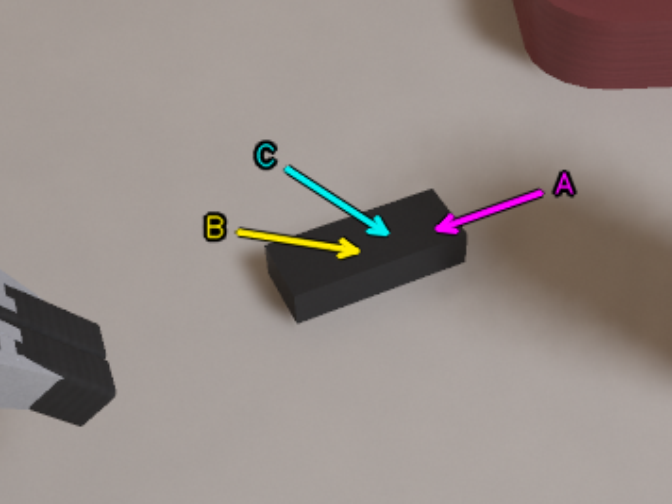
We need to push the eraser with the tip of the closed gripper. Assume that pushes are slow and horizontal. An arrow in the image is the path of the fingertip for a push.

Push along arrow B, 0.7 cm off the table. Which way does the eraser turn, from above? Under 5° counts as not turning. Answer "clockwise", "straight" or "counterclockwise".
counterclockwise
